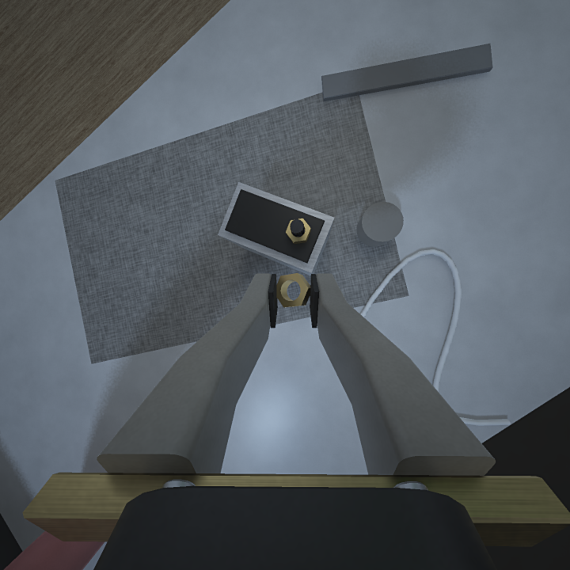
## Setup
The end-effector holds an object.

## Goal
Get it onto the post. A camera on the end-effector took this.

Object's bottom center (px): [296, 291]
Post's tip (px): [296, 226]
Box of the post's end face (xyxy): [289, 219, 303, 233]
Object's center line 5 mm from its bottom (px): [292, 290]
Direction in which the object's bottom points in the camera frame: [0.35, 0.08, 0.93]
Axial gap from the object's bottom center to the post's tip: 31.5 mm
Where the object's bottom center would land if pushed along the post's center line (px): [300, 289]

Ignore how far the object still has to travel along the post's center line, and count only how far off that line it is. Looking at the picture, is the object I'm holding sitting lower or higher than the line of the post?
lower

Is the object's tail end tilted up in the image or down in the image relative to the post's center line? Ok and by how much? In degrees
Up, 4 degrees

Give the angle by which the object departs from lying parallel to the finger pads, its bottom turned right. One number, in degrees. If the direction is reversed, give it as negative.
20

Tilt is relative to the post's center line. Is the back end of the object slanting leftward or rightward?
It slants leftward.

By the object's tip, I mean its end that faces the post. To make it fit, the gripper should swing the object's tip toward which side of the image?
Left
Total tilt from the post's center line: 15 degrees
